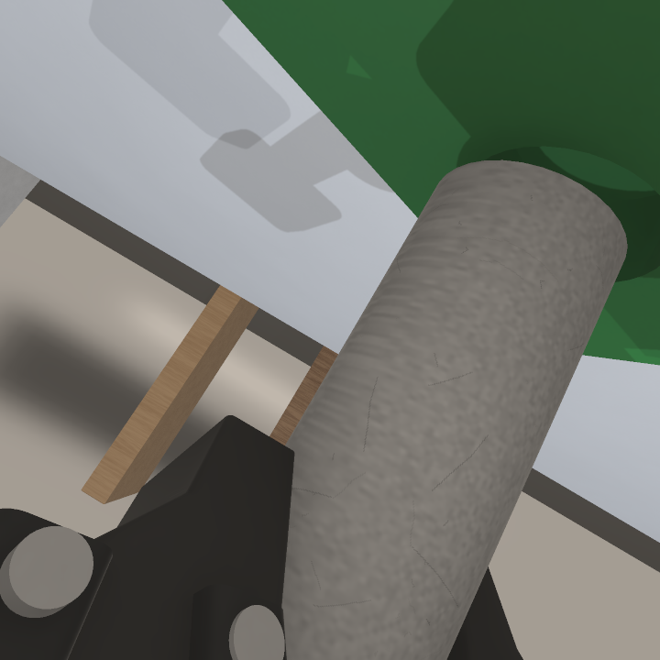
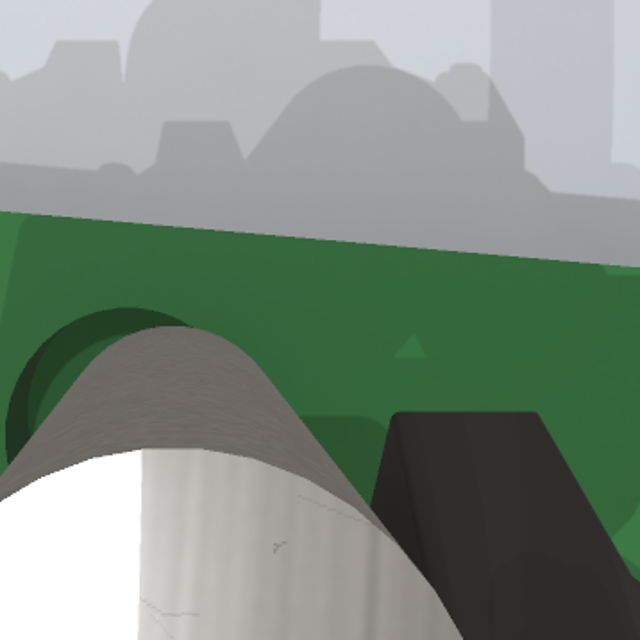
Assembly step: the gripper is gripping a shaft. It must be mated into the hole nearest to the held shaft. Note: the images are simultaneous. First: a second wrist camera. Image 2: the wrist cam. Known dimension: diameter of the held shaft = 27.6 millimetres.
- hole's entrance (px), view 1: (557,223)
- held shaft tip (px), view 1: (520,231)
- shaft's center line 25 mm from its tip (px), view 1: (444,379)
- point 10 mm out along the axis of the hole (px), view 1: (531,276)
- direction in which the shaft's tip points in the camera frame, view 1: [0.50, -0.83, 0.23]
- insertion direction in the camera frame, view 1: [0.50, -0.83, 0.23]
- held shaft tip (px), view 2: (172,444)
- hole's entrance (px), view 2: (126,432)
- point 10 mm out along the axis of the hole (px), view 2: (122,448)
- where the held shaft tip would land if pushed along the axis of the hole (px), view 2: (172,434)
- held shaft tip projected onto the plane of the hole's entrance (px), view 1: (537,198)

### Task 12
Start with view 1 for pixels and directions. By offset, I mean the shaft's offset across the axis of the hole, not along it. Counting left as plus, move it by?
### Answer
-4.2 mm

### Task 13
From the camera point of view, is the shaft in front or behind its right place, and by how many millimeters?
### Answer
In front, 4.1 mm

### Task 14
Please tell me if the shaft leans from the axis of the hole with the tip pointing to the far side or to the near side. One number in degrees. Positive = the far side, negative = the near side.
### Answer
0
